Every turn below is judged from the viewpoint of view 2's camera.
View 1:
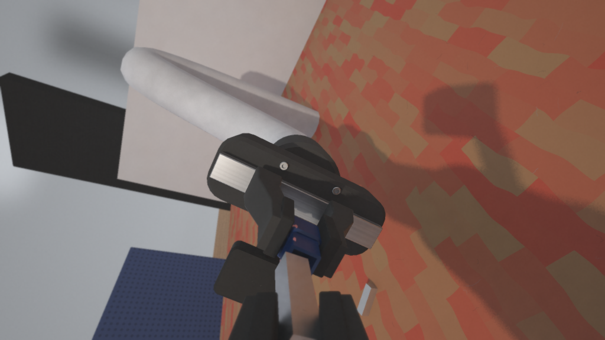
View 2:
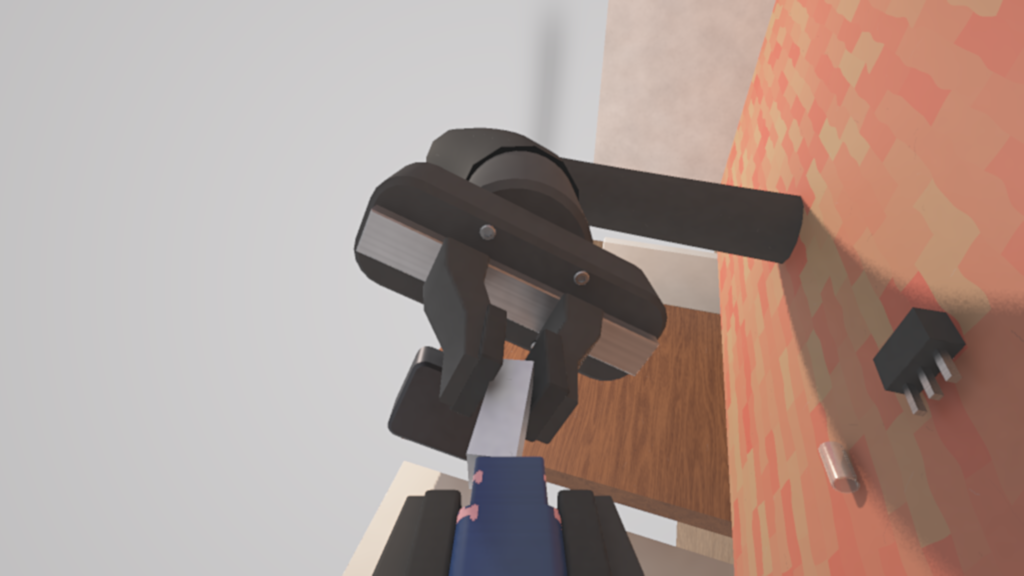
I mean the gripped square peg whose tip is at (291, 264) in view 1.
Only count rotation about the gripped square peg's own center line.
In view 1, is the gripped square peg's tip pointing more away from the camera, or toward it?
Away

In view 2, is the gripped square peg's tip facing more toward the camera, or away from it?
Toward

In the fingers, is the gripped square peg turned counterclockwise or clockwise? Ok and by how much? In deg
27° counterclockwise

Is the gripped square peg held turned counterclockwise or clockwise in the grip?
Counterclockwise
